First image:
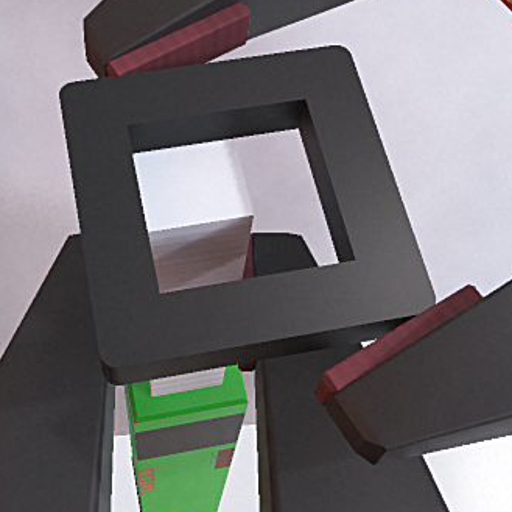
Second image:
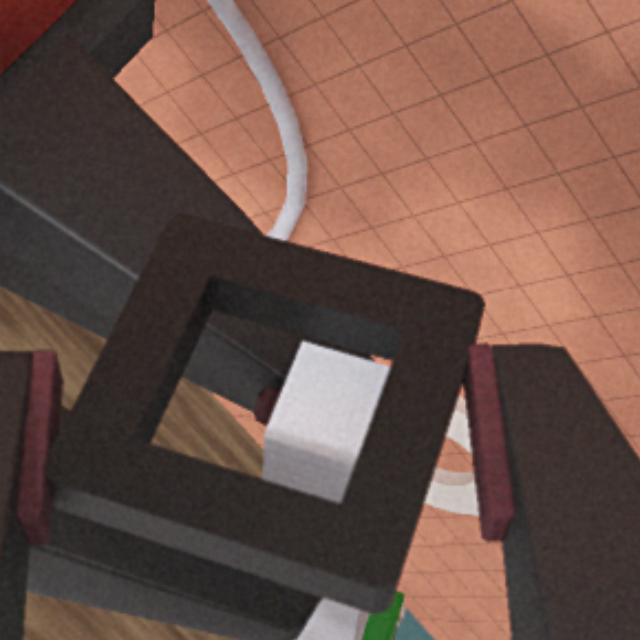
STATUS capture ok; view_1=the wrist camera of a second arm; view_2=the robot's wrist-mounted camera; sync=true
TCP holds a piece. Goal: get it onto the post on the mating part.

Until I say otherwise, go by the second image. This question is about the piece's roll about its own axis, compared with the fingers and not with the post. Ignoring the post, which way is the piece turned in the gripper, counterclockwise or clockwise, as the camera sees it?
It's turned clockwise in the gripper.
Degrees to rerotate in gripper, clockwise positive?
-20.3°
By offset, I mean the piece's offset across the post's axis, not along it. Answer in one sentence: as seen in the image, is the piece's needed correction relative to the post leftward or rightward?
Its needed correction is rightward.
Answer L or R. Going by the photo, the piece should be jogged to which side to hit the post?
R
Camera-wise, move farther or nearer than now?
Farther
